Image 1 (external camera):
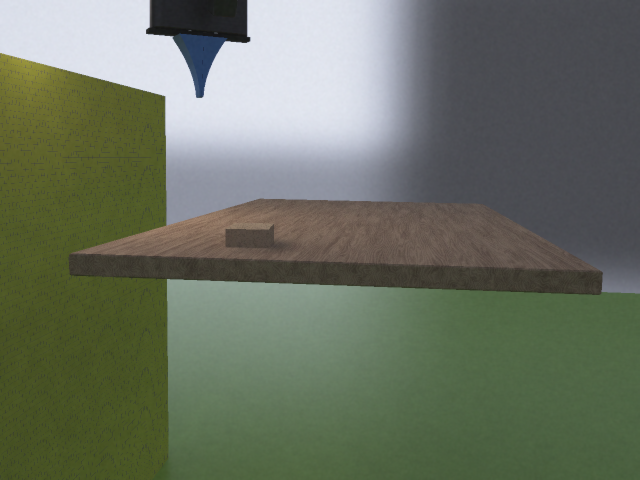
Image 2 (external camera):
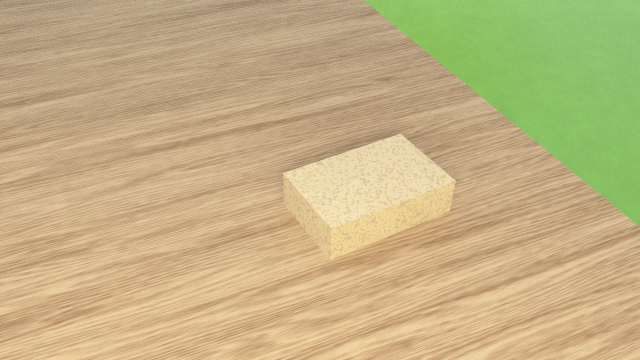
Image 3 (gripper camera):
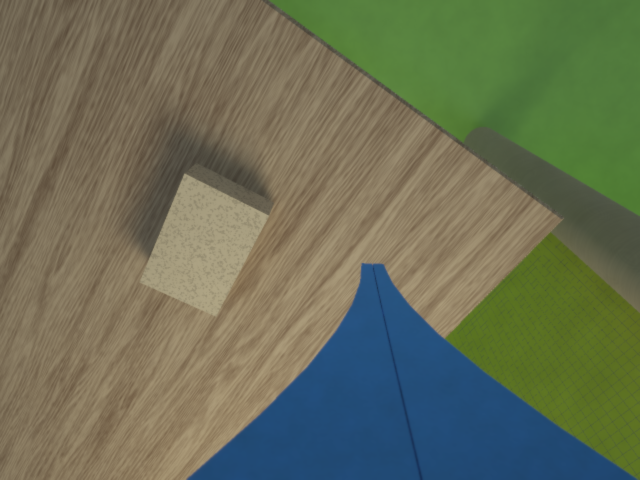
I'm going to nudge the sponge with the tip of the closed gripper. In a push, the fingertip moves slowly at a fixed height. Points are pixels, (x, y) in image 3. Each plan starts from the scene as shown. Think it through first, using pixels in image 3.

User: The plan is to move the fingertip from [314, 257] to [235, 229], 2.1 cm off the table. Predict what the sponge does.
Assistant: Center of mass: [206, 242]
Looking along the push, its line passes 2.2 cm right of the center of mass.
Pushing on the right turns it counterclockwise.
Answer: It slides, and turns counterclockwise by about 15° (seen from above).

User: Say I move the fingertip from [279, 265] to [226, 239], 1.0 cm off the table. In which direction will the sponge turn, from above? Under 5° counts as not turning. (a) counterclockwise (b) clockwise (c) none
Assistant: Center of mass: [206, 242]
Looking along the push, its line passes 0.8 cm right of the center of mass.
Pushing on the right turns it counterclockwise.
Answer: a

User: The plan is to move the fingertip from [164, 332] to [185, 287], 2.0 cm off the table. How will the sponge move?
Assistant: Center of mass: [206, 242]
Looking along the push, its line passes 0.1 cm right of the center of mass.
That leaves almost no lever to turn it.
Answer: It slides along with almost no turn.
